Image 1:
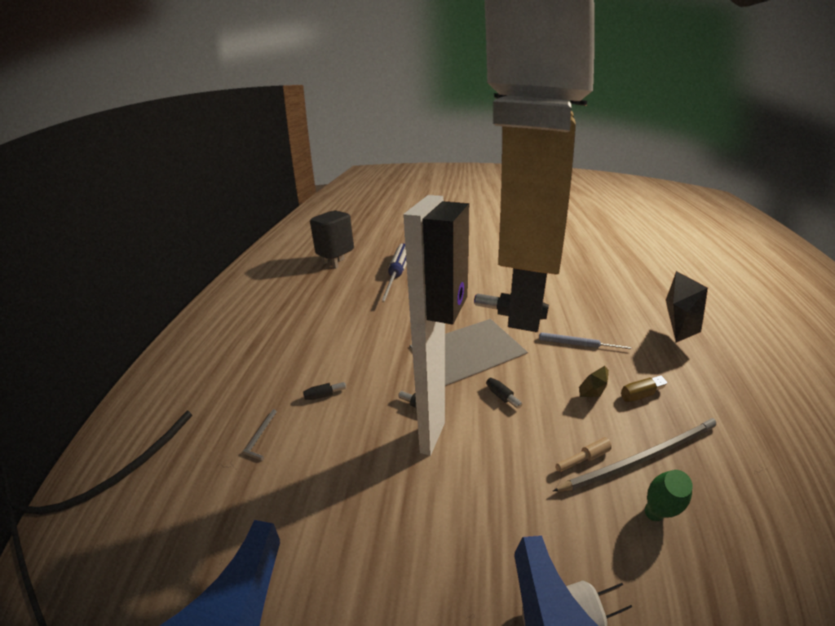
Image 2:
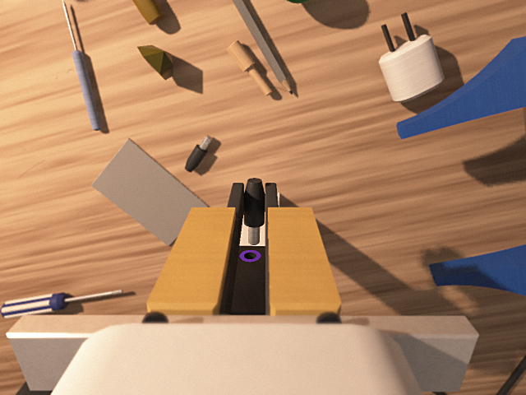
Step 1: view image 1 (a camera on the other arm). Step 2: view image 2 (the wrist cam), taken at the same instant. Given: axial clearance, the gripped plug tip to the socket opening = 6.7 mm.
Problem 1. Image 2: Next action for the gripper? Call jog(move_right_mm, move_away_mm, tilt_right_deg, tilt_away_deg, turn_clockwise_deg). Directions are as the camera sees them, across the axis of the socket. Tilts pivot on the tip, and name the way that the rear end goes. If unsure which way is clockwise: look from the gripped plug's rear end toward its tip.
jog(-1.8, -0.5, -1, 0, 0)
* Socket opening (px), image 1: (460, 293)
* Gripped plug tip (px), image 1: (474, 299)
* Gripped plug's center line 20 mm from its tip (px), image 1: (520, 307)
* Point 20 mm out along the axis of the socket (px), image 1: (505, 300)
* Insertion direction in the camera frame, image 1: [-0.94, -0.16, 0.31]
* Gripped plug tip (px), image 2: (253, 243)
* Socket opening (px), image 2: (250, 255)
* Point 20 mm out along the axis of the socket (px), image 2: (249, 218)
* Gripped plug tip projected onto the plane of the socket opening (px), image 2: (254, 255)
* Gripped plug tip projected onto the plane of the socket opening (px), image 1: (459, 296)
